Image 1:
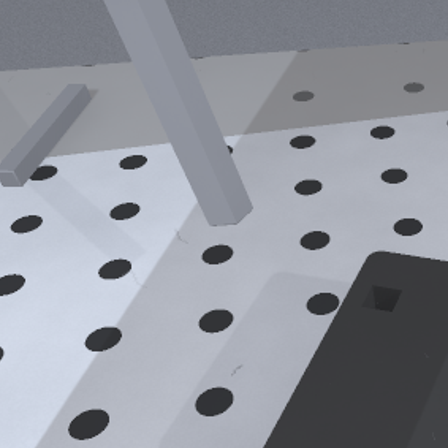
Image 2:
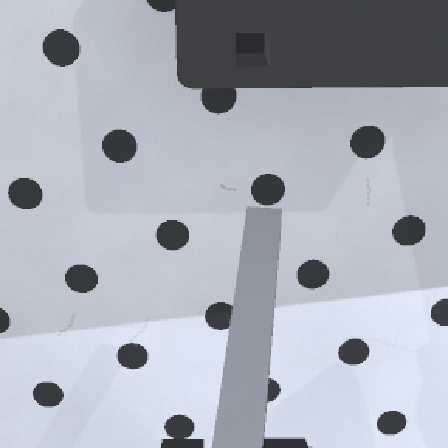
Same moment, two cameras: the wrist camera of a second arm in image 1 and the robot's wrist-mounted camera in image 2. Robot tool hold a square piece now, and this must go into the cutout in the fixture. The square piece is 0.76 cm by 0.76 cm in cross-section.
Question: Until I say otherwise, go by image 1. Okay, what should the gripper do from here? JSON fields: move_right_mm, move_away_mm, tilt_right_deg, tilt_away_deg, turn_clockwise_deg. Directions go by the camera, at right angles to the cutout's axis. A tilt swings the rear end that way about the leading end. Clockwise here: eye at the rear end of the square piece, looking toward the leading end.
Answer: {"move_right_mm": 30.2, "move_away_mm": -16.0, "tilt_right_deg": 8, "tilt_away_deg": -15, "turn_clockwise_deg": 0}
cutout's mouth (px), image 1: (382, 298)
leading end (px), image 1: (232, 218)
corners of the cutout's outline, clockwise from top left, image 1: (372, 285), (402, 290), (392, 312), (361, 306)
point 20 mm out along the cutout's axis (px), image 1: (373, 235)
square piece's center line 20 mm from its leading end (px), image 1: (196, 137)
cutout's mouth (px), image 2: (252, 50)
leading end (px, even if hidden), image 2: (264, 219)
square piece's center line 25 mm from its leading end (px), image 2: (255, 300)
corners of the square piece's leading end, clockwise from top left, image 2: (249, 207), (279, 209), (278, 232), (249, 230)
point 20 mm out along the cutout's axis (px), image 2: (259, 68)
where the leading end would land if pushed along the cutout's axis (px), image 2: (257, 186)
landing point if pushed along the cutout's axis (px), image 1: (251, 281)

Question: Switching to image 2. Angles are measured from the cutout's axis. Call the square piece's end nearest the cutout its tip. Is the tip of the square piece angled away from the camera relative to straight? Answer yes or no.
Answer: no

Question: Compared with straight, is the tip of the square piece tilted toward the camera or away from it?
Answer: The tip is tilted 12° toward the camera.
